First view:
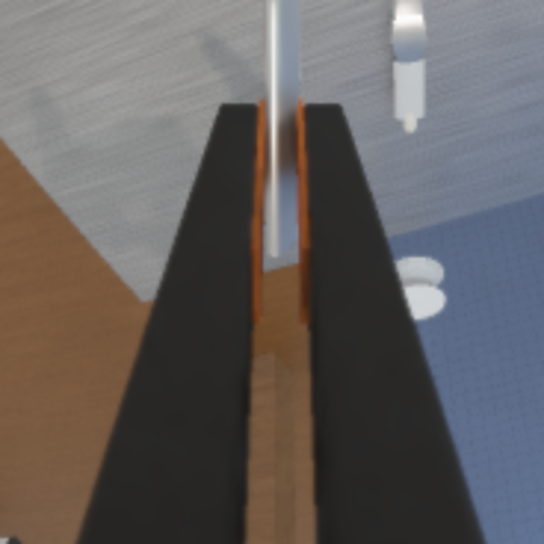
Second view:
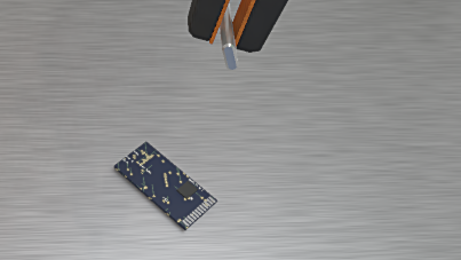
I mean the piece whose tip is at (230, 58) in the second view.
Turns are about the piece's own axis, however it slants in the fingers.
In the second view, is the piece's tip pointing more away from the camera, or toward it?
Toward
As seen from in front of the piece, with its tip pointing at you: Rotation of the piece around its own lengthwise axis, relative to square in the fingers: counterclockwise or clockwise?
Counterclockwise
